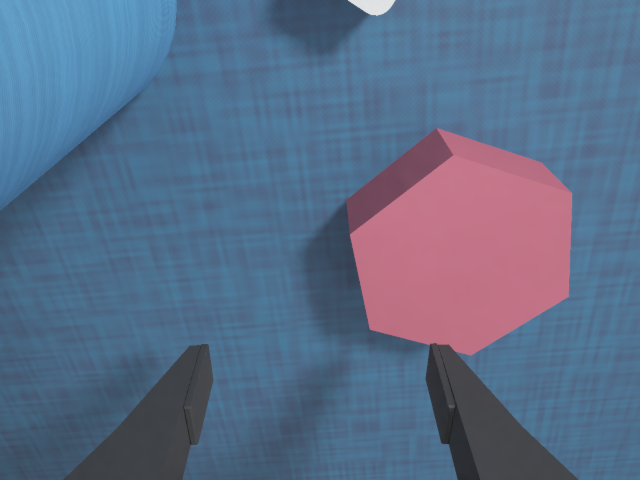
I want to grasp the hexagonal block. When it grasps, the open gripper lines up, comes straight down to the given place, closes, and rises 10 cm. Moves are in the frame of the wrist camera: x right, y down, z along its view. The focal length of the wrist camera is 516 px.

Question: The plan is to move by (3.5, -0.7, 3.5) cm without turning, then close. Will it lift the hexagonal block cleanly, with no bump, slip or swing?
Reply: No

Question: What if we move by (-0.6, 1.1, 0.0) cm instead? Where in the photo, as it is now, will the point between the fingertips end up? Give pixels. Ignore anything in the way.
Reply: (299, 395)

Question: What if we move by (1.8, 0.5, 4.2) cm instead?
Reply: (365, 348)

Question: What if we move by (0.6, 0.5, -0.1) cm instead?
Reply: (339, 380)

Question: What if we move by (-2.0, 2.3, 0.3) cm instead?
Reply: (255, 430)

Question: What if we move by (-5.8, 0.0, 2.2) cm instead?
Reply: (156, 346)

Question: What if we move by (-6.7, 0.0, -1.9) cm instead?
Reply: (75, 377)
